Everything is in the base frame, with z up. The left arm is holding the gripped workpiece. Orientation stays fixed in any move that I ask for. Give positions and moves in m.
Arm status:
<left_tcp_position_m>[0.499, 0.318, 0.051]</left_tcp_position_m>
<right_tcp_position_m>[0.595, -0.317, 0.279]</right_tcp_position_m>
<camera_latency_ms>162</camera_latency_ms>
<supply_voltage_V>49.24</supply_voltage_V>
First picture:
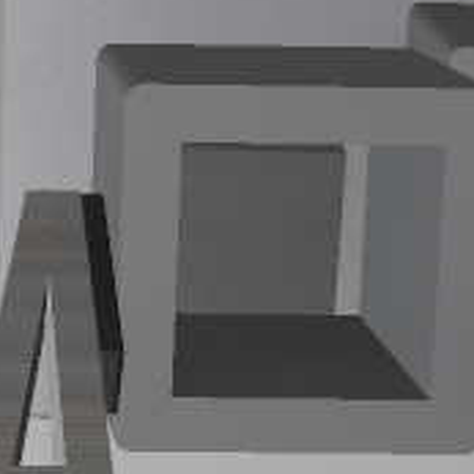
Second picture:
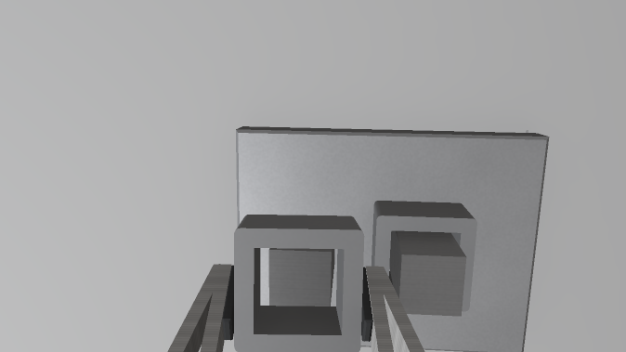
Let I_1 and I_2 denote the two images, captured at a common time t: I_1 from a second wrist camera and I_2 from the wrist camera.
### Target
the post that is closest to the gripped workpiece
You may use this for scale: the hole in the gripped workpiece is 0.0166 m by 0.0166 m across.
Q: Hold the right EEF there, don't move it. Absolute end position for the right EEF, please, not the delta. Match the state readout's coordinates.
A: [0.595, -0.317, 0.279]
